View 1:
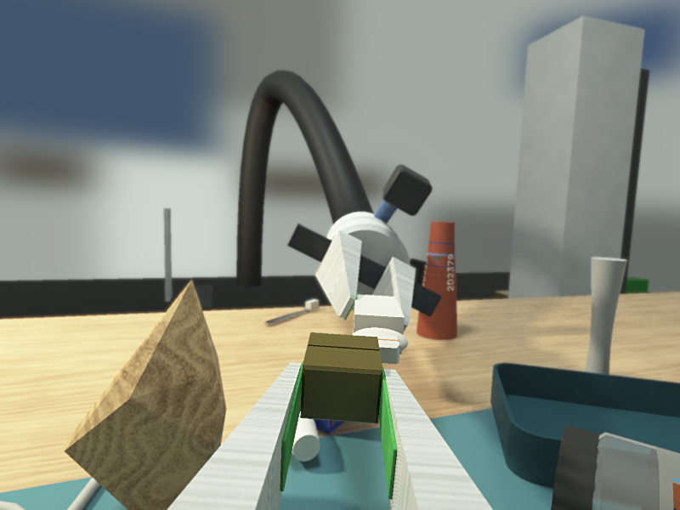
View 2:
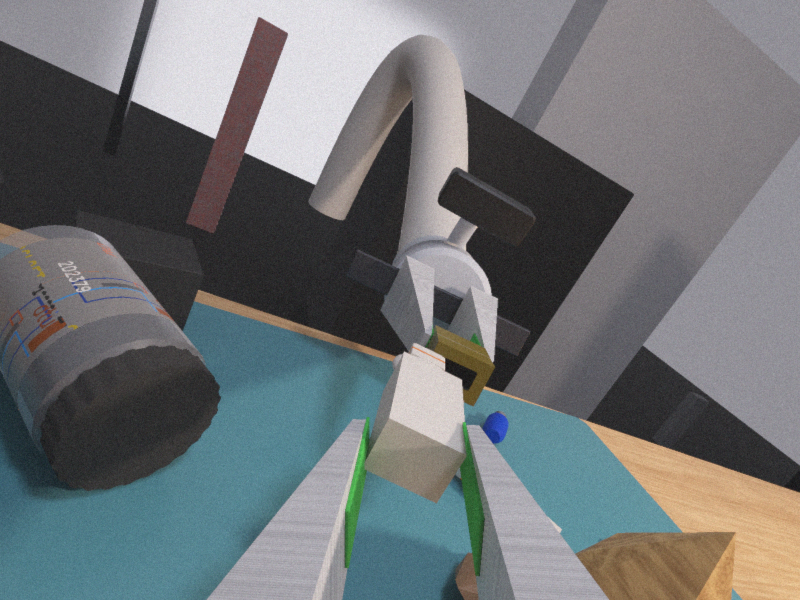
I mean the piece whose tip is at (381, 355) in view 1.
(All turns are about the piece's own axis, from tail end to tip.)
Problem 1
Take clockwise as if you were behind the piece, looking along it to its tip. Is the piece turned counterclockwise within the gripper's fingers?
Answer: No
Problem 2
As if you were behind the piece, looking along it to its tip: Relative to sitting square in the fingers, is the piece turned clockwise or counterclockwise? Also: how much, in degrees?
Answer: Clockwise, 24°
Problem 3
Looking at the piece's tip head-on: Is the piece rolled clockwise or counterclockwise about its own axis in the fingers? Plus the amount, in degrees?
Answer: Counterclockwise, 24°
